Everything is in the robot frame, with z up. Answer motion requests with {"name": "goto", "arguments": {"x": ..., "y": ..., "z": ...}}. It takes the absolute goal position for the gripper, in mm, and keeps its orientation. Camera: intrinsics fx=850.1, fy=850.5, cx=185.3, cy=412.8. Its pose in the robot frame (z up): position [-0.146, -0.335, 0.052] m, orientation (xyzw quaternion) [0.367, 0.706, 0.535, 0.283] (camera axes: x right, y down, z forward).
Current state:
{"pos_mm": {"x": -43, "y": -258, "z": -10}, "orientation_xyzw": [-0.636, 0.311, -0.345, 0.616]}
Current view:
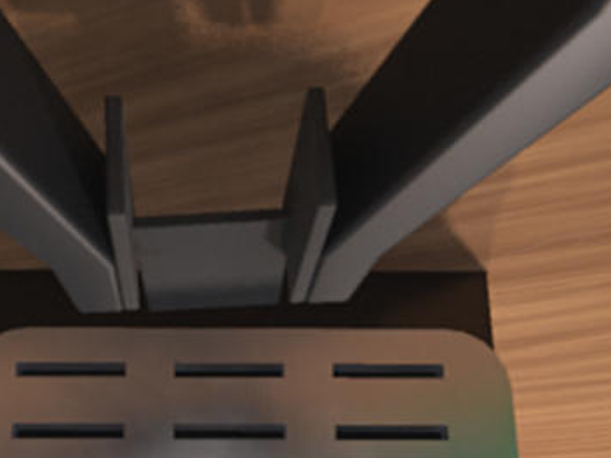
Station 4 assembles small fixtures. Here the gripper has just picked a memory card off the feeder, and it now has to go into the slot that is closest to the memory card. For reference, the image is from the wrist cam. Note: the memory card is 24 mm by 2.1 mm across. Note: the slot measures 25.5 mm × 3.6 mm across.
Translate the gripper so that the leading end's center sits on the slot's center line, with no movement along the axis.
{"name": "goto", "arguments": {"x": -46, "y": -254, "z": -9}}

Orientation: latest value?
[-0.636, 0.311, -0.345, 0.616]

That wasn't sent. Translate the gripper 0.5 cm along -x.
{"name": "goto", "arguments": {"x": -48, "y": -258, "z": -10}}
